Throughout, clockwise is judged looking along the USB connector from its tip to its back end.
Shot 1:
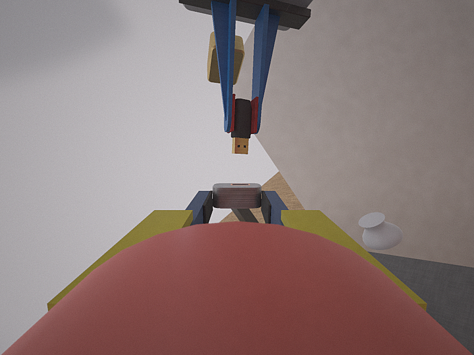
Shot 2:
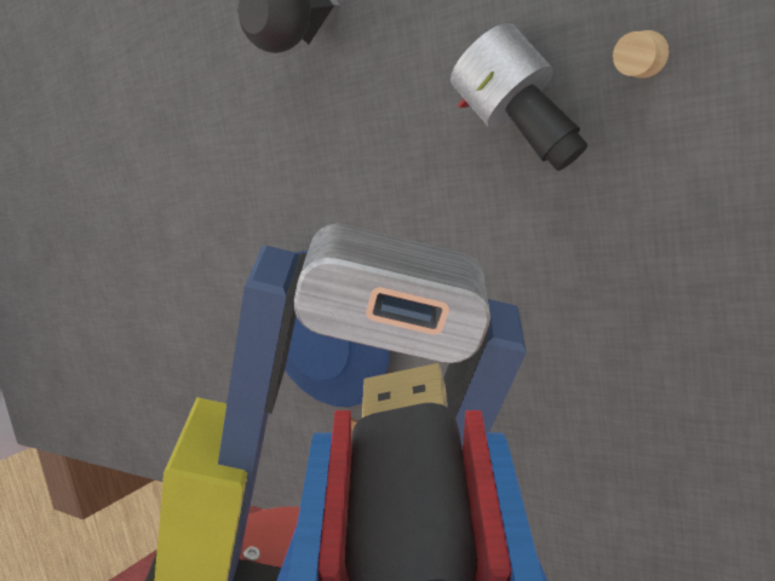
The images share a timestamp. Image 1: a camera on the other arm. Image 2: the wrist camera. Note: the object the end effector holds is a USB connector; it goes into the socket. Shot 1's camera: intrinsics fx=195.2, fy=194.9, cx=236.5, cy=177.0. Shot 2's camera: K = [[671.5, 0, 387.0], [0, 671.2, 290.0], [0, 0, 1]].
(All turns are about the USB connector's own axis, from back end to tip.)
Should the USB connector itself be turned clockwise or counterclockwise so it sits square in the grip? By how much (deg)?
14.7° counterclockwise
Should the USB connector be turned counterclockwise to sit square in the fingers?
Yes
